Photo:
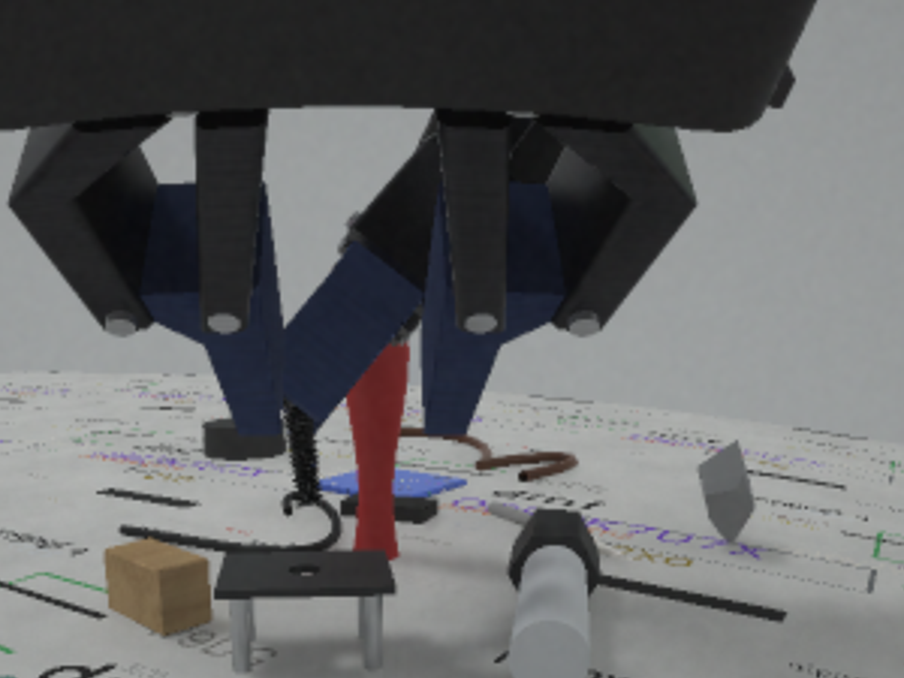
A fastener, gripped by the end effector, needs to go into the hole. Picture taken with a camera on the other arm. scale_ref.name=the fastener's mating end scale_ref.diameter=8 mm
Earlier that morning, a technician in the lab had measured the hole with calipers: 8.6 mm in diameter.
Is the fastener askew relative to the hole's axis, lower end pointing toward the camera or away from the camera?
Toward
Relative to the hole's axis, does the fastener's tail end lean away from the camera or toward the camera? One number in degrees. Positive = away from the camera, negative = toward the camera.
15
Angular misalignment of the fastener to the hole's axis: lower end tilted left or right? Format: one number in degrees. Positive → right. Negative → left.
6
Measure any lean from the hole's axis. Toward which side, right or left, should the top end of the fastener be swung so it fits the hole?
right
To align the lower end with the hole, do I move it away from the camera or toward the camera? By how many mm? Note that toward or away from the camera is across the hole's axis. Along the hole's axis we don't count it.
Hard to tell from this view: probably between 6.0 mm toward and 5.0 mm away. A closer look or another angle would help.
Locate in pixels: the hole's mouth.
(305, 569)
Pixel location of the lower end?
(310, 505)
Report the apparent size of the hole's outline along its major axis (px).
33 px
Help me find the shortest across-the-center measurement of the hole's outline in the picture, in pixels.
10 px
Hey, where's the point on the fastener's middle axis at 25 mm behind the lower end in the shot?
(297, 409)
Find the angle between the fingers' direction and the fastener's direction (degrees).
45 deg
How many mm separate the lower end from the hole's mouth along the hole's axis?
16.7 mm
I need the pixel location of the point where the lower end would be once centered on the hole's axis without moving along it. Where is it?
(303, 506)
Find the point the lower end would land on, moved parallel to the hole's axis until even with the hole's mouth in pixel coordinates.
(311, 568)
